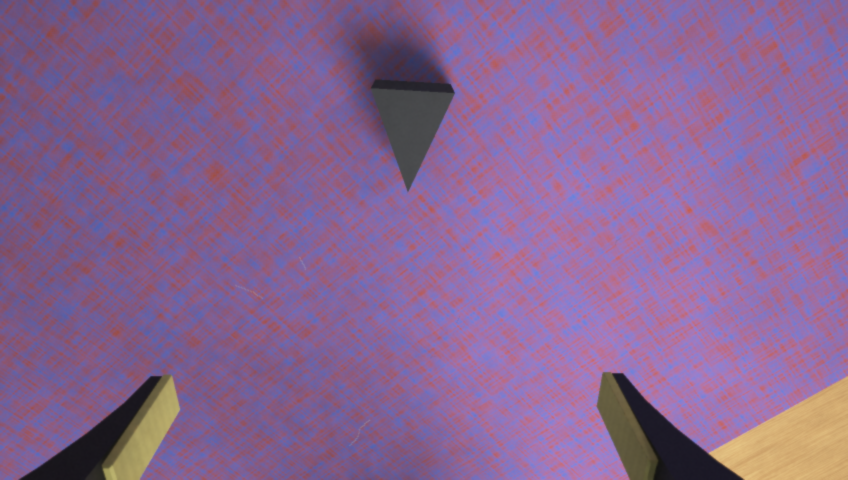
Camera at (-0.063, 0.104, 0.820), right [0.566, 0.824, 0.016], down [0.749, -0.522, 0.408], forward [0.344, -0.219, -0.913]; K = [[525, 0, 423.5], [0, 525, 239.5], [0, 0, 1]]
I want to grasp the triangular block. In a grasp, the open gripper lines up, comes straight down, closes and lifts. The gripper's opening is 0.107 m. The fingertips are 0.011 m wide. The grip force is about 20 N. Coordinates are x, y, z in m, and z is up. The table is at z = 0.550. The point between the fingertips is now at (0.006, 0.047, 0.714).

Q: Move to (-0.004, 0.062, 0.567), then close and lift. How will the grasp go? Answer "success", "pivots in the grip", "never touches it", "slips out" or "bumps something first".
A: success
